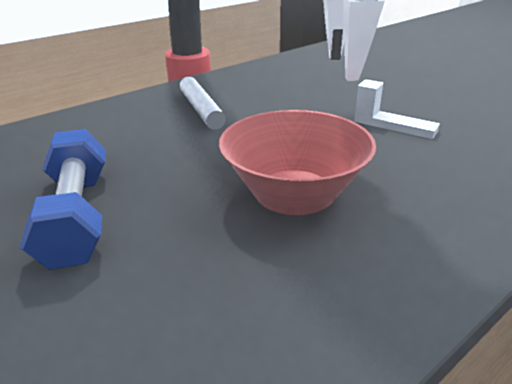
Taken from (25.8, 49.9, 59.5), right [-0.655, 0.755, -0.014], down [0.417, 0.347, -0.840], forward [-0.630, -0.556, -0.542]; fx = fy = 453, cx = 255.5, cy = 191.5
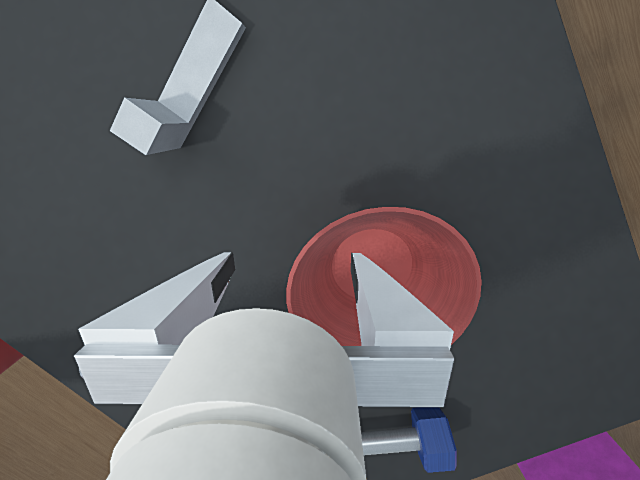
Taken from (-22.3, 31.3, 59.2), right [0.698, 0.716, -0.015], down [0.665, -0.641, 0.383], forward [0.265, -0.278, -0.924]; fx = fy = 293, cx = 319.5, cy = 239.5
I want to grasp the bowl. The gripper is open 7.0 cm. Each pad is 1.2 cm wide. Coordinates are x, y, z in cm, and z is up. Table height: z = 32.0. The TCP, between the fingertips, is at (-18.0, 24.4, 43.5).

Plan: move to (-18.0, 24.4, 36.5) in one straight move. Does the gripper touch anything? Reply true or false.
true

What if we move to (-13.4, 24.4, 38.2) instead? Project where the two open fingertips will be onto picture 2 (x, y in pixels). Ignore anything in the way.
(297, 268) and (383, 268)

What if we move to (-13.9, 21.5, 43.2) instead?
(254, 324) and (358, 325)

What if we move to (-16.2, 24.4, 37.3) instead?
(273, 241) and (359, 241)

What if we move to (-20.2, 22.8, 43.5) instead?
(188, 253) and (305, 254)

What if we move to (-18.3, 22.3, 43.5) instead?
(207, 279) and (320, 279)

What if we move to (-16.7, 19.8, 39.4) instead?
(224, 285) and (313, 285)

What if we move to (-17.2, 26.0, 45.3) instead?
(254, 267) and (385, 267)
